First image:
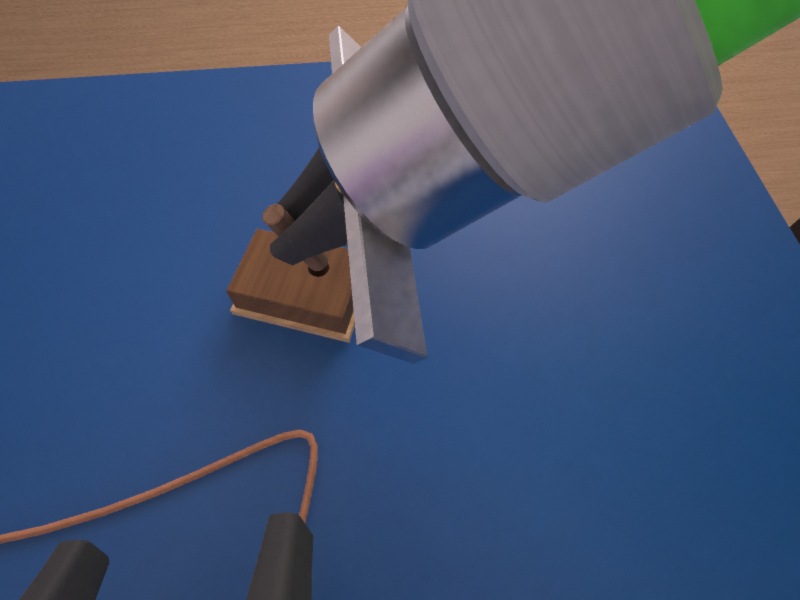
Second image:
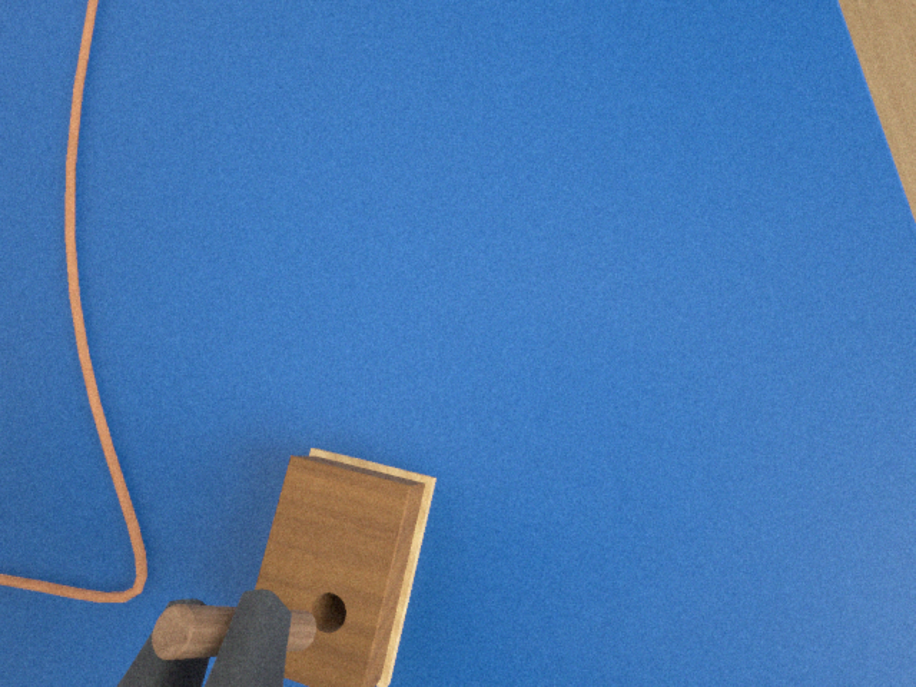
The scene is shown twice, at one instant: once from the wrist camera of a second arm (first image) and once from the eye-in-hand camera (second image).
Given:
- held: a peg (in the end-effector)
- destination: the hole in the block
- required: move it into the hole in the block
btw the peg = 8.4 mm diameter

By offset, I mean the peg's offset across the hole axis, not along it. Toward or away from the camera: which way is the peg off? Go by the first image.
Toward the camera
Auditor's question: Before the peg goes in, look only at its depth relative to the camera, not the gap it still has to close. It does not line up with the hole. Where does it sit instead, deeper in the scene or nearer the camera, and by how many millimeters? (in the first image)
Nearer the camera, 3.2 mm
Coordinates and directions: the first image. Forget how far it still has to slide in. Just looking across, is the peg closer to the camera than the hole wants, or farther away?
closer
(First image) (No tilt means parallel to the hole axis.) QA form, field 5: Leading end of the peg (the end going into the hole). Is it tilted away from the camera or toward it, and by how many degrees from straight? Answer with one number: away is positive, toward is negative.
2.7°
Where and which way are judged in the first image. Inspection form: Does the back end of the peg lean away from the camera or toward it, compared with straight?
The back end leans 2.7° toward the camera.
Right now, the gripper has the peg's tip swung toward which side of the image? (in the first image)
Right
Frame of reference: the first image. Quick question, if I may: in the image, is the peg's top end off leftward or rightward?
It is off 16.9° leftward.
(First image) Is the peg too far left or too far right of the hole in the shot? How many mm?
Right, 0.7 mm
